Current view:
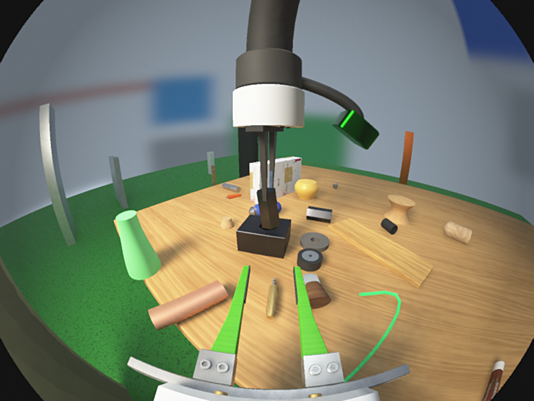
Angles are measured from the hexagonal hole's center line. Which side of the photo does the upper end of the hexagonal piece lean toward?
The left.

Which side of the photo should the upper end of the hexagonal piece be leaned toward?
The right.

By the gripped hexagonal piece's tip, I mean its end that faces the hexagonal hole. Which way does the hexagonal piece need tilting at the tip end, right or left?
Left

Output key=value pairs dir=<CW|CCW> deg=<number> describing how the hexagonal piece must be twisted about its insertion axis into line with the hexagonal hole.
dir=CW deg=14

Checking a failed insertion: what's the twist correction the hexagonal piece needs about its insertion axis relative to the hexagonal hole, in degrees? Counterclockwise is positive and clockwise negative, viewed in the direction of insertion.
-14°

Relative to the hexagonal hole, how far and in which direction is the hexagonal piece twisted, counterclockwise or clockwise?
It's twisted 14° counterclockwise.

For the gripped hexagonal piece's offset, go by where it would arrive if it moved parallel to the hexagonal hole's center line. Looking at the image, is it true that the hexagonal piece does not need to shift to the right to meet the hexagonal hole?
Yes

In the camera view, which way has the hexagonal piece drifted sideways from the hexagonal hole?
To the right

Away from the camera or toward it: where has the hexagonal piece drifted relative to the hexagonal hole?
Toward it

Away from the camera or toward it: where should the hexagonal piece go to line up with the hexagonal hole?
Away from it
